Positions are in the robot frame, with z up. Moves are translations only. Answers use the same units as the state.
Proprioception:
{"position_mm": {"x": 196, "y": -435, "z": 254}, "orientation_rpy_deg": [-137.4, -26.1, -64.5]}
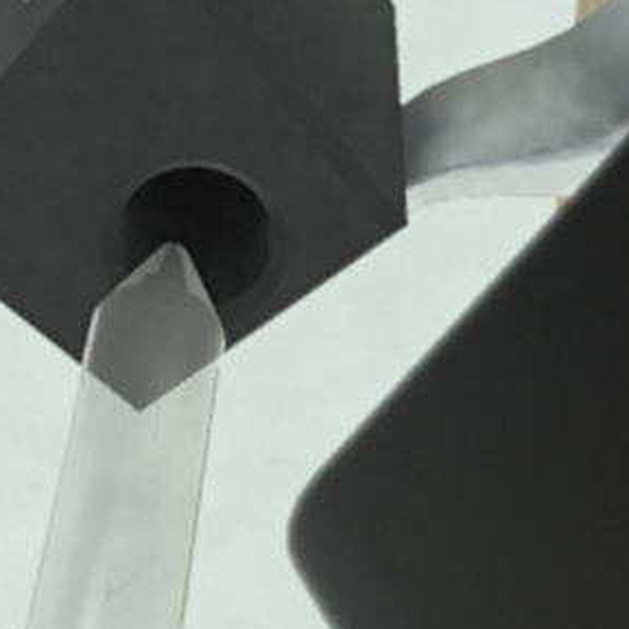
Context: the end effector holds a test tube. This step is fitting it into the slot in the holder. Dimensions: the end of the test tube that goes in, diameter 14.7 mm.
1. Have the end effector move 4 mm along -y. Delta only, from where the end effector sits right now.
{"x": 0, "y": -4, "z": 0}
